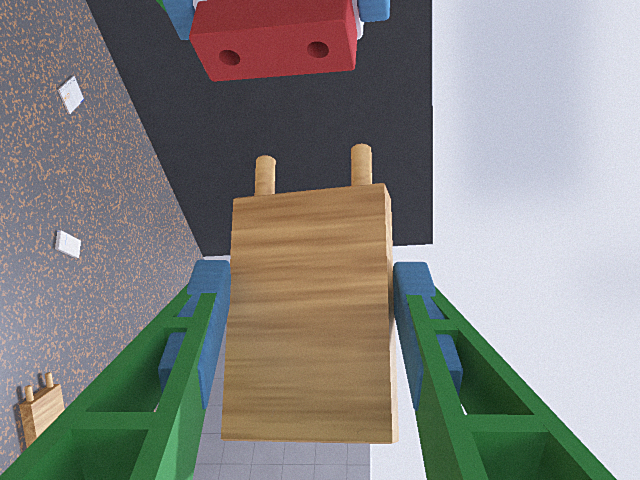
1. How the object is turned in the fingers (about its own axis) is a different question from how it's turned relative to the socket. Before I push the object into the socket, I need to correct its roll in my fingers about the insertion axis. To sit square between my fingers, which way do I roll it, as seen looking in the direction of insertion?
Clockwise
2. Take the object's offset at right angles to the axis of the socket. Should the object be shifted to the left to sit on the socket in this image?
Yes
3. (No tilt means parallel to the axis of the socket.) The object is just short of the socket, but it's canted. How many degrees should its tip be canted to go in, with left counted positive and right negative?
-6°
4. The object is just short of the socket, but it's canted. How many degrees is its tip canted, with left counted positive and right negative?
+6°
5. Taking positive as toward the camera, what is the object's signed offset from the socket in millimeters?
-1.3 mm
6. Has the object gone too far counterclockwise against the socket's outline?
Yes
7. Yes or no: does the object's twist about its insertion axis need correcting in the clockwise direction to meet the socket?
Yes
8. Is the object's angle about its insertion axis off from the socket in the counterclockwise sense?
Yes.
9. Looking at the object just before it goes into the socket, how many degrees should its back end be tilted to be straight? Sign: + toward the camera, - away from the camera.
+8°
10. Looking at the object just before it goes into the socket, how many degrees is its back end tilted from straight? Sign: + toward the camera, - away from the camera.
-8°
